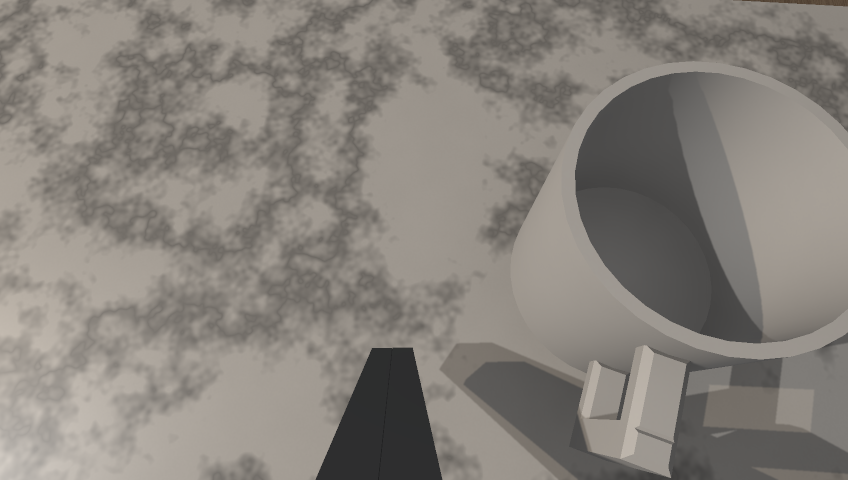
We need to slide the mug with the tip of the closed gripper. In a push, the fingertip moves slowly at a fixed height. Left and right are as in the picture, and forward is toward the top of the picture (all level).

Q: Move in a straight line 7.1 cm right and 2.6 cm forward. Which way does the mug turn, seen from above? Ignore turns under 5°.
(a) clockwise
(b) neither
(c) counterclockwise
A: b
